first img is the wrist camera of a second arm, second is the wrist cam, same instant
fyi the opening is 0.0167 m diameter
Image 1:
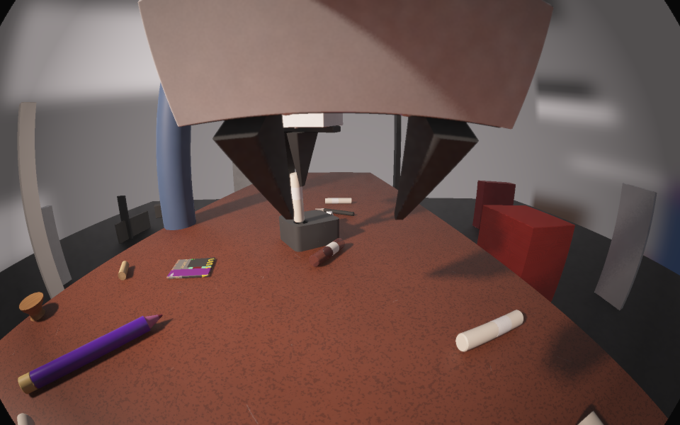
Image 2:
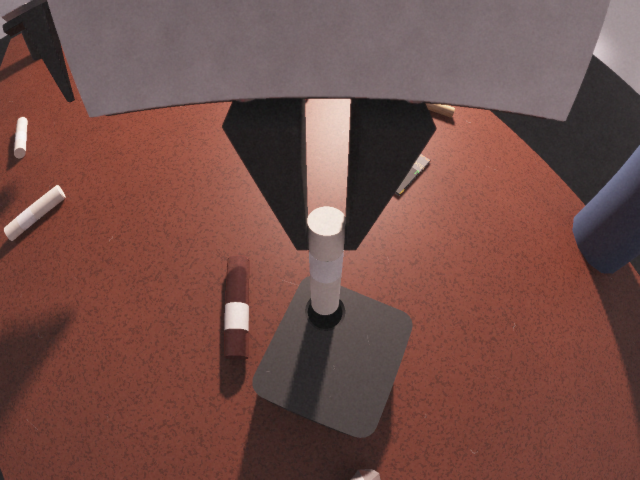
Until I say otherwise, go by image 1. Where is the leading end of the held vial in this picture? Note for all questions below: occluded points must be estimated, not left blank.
(299, 220)
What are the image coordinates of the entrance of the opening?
(300, 221)
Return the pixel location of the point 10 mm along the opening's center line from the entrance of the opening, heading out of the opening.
(300, 213)
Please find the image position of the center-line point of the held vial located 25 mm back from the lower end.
(297, 201)
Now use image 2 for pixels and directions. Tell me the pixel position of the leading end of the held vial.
(325, 303)
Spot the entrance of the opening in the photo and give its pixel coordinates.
(325, 311)
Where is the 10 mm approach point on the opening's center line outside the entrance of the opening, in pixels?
(327, 304)
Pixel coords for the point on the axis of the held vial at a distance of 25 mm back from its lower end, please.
(325, 275)
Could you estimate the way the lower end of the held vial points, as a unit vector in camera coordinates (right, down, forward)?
[0.00, 0.62, 0.78]
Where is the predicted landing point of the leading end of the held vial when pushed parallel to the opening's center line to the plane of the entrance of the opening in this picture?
(324, 305)
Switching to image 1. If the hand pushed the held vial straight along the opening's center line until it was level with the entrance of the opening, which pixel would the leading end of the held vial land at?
(299, 222)
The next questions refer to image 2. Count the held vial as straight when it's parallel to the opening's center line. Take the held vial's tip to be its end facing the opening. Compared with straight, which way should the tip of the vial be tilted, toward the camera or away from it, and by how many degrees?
Away from the camera, 7°
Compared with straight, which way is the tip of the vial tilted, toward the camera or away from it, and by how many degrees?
Toward the camera, 7°
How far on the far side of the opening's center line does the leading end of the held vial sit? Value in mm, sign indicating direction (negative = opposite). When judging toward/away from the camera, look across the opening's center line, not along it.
2.8
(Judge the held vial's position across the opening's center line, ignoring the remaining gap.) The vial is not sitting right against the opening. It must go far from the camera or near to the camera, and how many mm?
Near to the camera, by 2.8 mm.
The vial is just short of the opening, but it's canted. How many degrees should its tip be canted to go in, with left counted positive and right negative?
+6°
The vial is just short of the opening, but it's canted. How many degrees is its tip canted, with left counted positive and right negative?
-6°
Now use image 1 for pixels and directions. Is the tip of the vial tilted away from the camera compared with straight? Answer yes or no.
yes
